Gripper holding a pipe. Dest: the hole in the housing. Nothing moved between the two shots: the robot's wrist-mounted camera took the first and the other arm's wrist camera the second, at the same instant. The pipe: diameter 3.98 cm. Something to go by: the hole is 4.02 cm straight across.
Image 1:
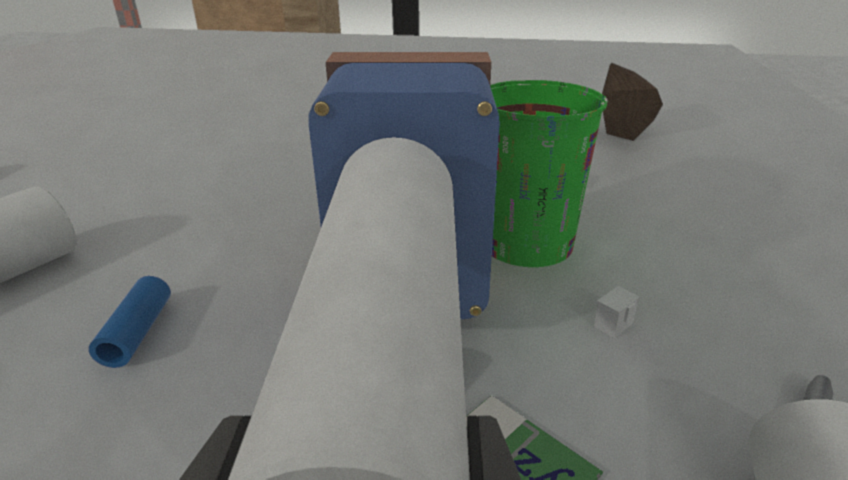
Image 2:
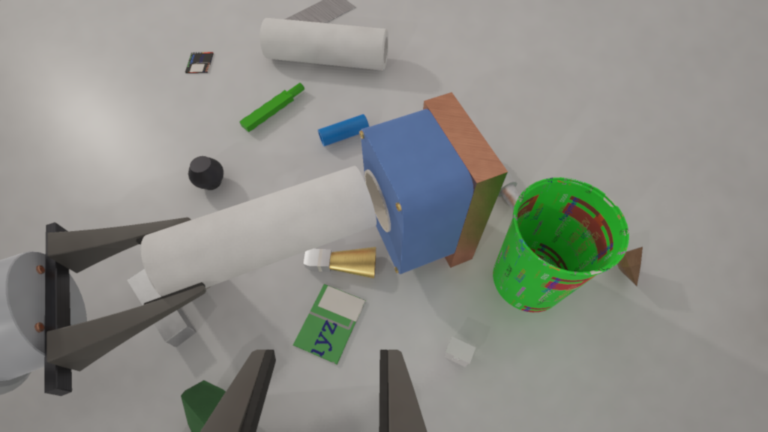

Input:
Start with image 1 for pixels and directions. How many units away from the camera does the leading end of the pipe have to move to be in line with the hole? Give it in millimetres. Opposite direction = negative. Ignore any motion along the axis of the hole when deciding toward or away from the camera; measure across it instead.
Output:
17.0
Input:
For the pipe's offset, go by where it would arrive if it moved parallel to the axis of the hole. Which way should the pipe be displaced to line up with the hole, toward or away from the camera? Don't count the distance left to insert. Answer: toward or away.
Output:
away
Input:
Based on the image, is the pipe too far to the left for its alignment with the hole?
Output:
No
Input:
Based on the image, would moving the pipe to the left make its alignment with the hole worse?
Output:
No
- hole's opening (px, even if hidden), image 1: (389, 221)
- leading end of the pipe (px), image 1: (396, 191)
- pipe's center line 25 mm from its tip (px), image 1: (391, 226)
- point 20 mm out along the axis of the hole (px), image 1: (385, 248)
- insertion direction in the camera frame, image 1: [0.00, -0.50, 0.86]
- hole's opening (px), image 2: (376, 201)
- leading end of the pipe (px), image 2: (364, 196)
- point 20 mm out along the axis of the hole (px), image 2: (348, 211)
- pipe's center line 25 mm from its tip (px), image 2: (326, 209)
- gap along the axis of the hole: 8.8 mm
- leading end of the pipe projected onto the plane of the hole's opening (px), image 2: (377, 191)
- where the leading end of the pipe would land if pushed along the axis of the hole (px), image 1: (397, 181)
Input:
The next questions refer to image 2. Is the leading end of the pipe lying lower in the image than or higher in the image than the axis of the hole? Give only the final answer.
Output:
higher
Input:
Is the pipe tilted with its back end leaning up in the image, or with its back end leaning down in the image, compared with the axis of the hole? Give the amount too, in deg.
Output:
0.0 deg
